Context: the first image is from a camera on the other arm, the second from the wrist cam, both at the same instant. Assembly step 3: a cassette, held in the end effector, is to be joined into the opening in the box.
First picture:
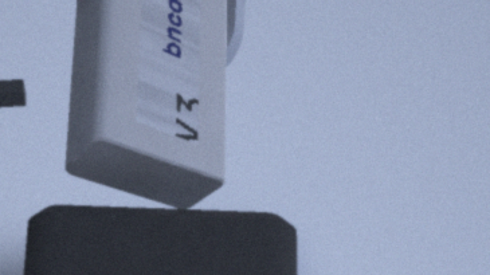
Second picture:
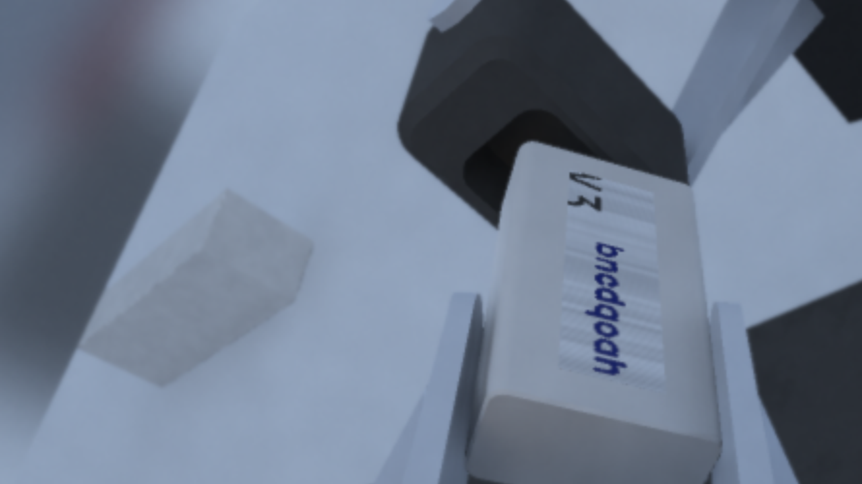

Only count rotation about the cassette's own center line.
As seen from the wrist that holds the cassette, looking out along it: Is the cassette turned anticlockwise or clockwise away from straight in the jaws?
Clockwise
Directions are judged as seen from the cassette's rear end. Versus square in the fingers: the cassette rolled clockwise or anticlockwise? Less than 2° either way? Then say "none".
Clockwise
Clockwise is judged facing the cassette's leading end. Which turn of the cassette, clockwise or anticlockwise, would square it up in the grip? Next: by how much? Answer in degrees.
Clockwise, 16°
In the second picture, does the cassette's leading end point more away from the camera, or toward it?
Away
